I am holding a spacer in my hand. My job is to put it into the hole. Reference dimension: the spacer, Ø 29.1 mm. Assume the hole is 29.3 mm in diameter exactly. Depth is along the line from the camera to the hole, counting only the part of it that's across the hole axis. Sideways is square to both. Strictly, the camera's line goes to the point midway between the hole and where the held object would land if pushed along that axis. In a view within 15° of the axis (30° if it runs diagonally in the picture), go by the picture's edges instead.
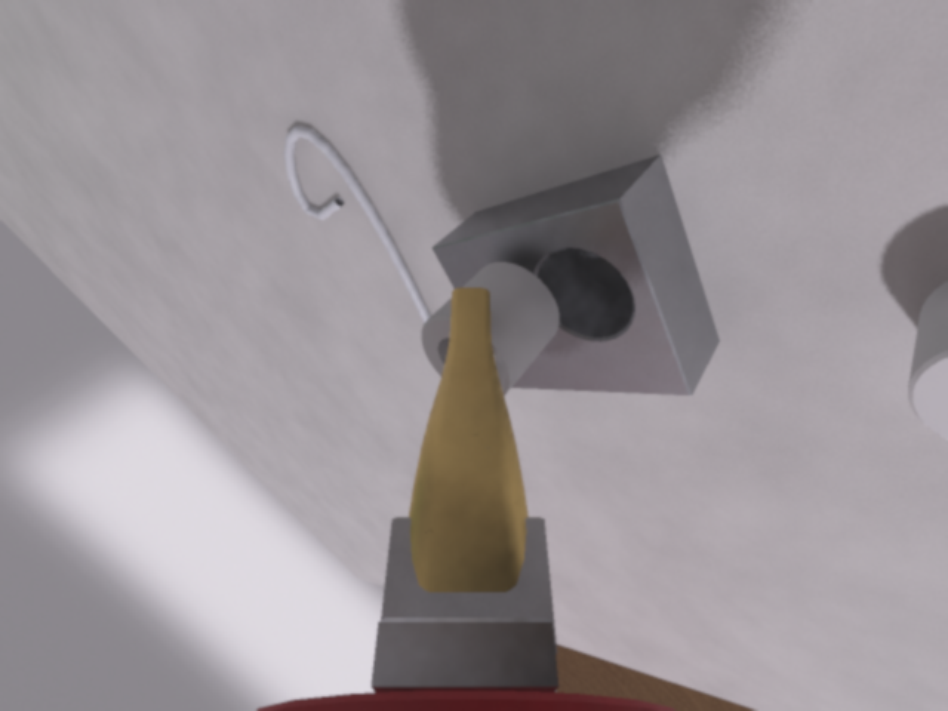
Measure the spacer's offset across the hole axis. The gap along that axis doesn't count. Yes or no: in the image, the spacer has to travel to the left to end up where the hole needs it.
No
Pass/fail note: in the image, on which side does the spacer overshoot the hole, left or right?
Left
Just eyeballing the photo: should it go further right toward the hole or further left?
It should go further right.
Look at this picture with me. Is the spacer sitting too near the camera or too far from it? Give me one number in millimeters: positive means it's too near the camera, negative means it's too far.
-14 mm
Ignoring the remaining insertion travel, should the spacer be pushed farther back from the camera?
No.
